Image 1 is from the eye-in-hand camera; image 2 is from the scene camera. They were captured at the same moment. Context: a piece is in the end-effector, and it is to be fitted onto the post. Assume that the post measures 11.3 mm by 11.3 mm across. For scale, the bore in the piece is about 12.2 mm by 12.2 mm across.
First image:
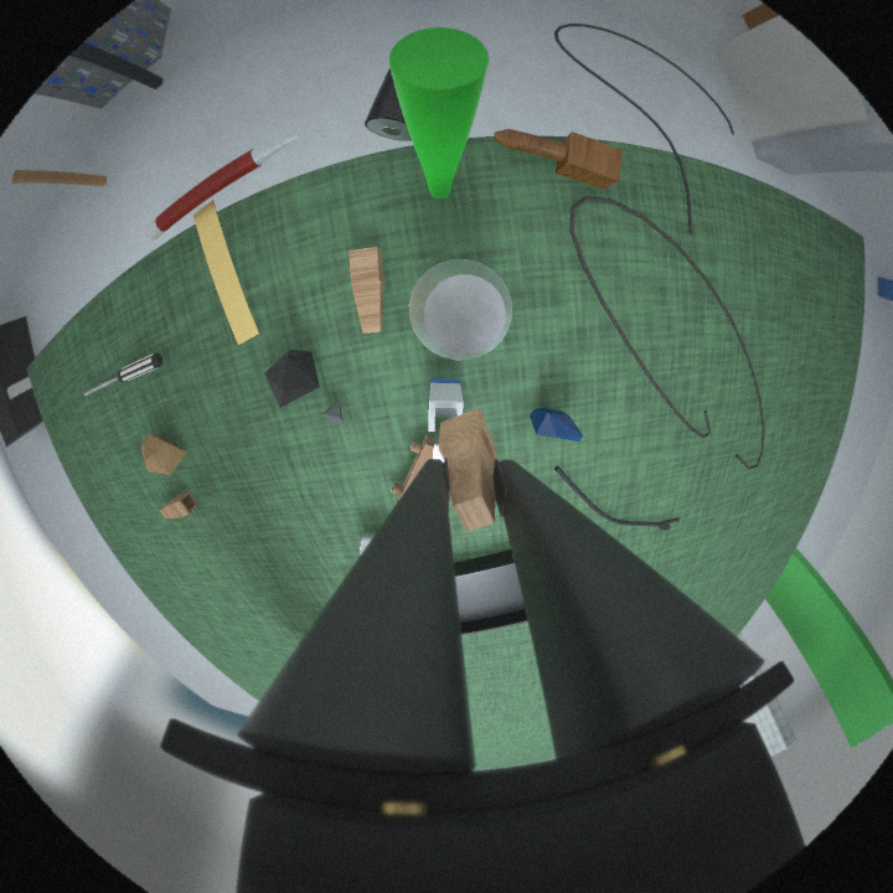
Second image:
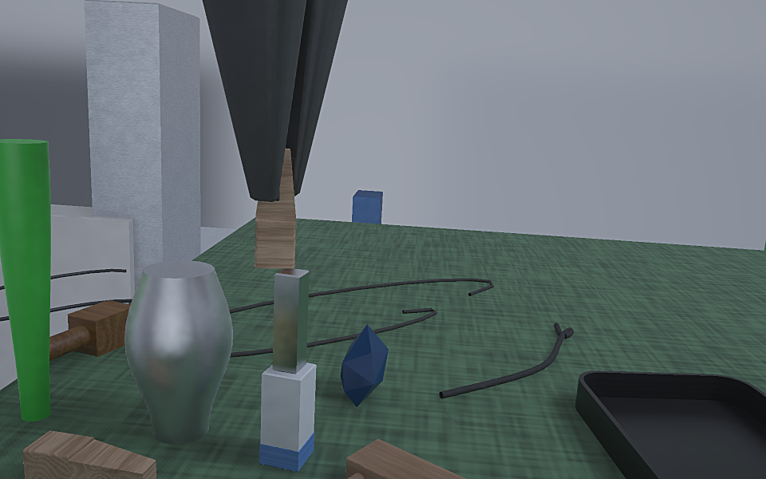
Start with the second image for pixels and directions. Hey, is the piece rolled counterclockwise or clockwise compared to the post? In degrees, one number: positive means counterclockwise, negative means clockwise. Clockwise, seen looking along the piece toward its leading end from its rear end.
+26

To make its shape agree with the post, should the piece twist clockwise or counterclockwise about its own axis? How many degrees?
Clockwise, 26°

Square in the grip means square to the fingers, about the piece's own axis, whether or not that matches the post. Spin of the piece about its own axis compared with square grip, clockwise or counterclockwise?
Counterclockwise

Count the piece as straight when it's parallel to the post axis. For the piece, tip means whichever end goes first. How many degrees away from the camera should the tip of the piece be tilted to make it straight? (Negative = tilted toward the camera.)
-2°

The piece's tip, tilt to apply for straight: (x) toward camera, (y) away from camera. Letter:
x

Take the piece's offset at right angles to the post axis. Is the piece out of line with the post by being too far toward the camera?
No

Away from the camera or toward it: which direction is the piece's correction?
Toward the camera.

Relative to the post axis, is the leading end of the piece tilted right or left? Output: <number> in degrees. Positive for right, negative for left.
-1
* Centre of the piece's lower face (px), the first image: [467, 432]
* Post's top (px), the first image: [446, 457]
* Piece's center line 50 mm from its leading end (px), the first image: [473, 513]
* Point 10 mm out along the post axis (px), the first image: [447, 469]
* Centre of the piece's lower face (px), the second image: [274, 263]
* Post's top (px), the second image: [292, 271]
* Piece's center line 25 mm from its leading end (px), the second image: [276, 208]
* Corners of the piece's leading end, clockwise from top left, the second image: [254, 257], [292, 257], [294, 269], [254, 268]
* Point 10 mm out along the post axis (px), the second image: [292, 249]
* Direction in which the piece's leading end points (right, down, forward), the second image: [-0.07, 0.97, 0.25]
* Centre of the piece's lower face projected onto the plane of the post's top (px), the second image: [274, 264]
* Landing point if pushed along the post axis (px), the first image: [467, 432]
